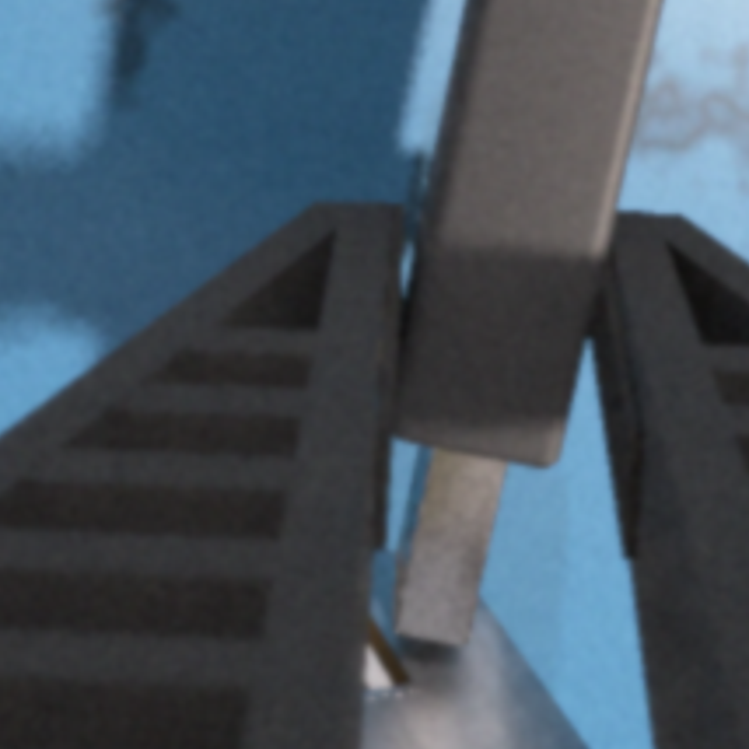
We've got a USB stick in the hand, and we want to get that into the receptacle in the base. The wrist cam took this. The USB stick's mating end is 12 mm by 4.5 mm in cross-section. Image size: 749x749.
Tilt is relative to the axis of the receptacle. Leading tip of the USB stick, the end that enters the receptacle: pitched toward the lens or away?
Toward the lens
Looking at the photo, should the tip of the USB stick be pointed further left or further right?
It should be pointed further right.
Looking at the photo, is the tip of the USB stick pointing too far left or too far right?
It's pointing too far left.
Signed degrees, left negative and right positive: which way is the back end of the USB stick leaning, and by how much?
+9°
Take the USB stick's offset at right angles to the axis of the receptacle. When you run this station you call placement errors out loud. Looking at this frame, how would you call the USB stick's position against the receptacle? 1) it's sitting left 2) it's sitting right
2
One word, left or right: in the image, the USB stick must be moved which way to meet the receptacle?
left
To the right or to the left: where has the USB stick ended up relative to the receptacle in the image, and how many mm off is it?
To the right, 5 mm
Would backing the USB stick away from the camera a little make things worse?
Yes
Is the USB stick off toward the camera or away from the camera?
away from the camera
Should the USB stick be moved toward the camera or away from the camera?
toward the camera
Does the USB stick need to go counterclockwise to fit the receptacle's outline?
Yes
